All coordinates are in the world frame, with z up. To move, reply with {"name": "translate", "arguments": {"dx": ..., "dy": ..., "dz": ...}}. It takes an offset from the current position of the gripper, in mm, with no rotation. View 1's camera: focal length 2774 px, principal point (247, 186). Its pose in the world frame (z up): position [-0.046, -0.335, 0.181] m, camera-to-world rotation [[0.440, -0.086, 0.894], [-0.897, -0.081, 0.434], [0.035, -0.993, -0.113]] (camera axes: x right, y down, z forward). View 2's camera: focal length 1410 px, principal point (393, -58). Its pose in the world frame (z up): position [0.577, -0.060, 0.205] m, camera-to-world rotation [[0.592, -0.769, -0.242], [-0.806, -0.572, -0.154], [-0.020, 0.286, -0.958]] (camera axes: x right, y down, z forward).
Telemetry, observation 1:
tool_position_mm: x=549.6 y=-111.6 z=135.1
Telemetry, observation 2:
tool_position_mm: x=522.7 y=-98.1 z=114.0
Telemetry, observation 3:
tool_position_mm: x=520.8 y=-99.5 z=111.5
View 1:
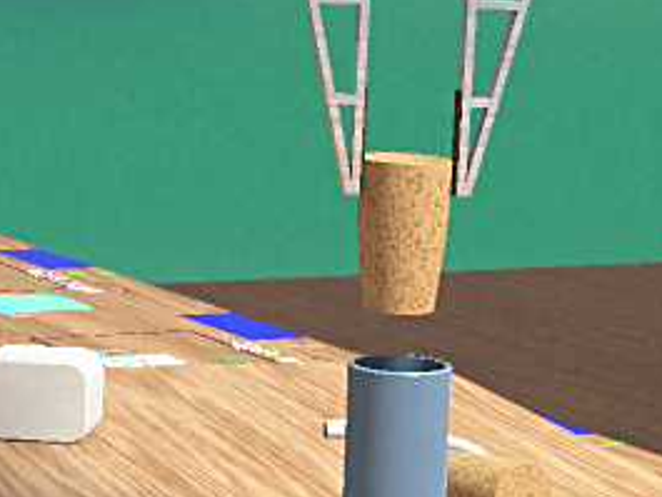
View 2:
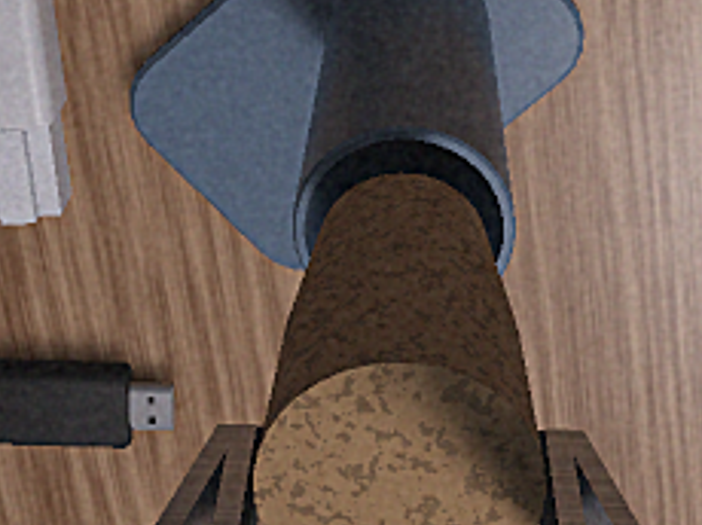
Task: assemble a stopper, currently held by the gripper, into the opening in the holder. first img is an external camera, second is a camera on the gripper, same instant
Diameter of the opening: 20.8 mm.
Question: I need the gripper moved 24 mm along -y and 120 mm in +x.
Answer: {"name": "translate", "arguments": {"dx": 120.0, "dy": -24.0, "dz": 0.0}}
